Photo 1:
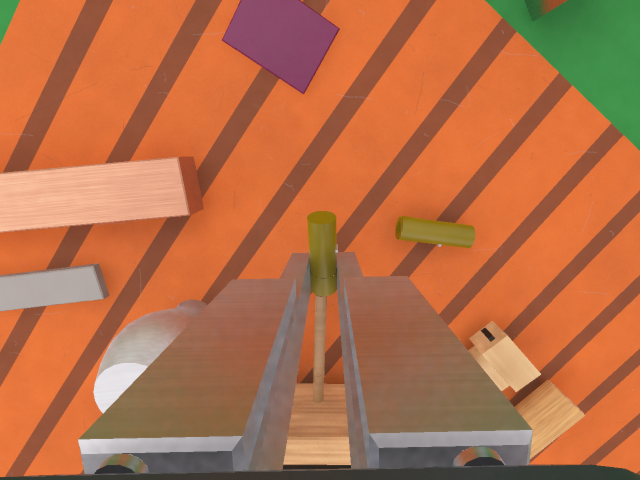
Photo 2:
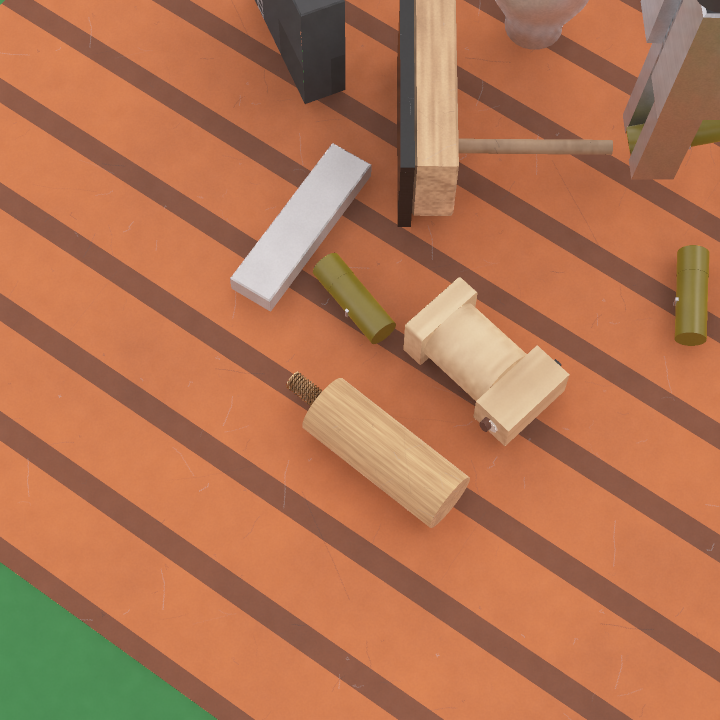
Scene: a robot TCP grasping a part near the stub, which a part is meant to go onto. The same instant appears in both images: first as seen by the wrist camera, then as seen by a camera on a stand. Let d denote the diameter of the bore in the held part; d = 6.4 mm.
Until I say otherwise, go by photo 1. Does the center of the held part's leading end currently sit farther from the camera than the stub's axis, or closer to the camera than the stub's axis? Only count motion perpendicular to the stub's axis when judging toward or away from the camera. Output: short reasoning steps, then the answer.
Photo 1: leading end at (324, 288), stub at (321, 294)
Photo 2: leading end at (629, 142), stub at (611, 147)
Let g be the gap along the axis, d the offset away from photo 1's camera, and s the offset to the right in photo 1
s ≈ 1.3 mm
In photo 1 it looks 3.0 mm out along the axis: 0.91 g + 0.42 d = 3.0
In photo 2 it looks 6.7 mm out along the axis: 0.99 g - 0.13 d + 0.08 s = 6.7
Solving: g = 5.9 mm, d = -5.7 mm
Answer: Closer
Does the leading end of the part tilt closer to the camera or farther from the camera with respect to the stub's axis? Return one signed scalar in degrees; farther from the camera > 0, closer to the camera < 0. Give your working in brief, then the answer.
If it were straight, the part would be seen about 66° from end-on
It's seen about 50° from end-on
Its back end leans 66 - 50 = 16° closer to the camera, so its leading end points farther from the camera
Answer: 16
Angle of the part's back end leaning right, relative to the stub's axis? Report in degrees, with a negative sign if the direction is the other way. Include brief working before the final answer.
Leading end at (324, 288)
30 mm back along its center line: (322, 234)
If it were straight, that would be at (325, 227)
The difference has a component of 3.5 px left
At about 2.23 px/mm, that's 3.5 / 2.23 = 1.6 mm
Its back end leans asin(1.6 / 30) = 3° that way, so its leading end points right
Answer: -3
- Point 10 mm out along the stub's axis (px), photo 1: (321, 275)
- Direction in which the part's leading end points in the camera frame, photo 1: [0.02, 0.85, 0.52]
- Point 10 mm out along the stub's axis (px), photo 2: (636, 147)
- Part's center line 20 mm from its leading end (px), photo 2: (679, 133)
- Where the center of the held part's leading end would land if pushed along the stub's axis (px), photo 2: (614, 142)
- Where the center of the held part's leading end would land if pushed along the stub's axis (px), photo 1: (323, 299)
